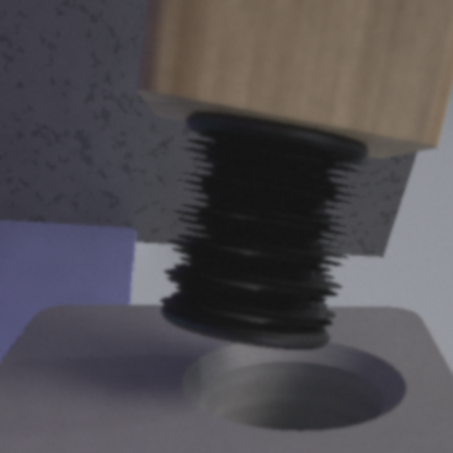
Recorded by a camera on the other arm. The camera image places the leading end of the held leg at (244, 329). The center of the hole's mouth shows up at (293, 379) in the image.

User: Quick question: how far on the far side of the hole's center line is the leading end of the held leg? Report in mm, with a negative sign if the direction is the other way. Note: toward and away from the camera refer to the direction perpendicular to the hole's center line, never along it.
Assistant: -0.3
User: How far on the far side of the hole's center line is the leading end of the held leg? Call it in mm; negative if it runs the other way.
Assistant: -0.3
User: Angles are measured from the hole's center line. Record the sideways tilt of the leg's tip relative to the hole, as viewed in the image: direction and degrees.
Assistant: Left, 9°
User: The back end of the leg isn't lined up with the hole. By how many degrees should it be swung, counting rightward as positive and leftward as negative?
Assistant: -9°
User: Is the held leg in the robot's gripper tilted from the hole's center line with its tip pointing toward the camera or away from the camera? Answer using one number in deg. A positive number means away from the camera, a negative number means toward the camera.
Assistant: -11
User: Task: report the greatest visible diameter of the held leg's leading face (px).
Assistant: 161
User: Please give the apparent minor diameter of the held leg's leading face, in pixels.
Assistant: 26
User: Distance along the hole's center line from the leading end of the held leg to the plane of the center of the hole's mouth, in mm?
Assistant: 4.9 mm
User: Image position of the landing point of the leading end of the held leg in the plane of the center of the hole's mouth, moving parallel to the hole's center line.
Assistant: (244, 379)
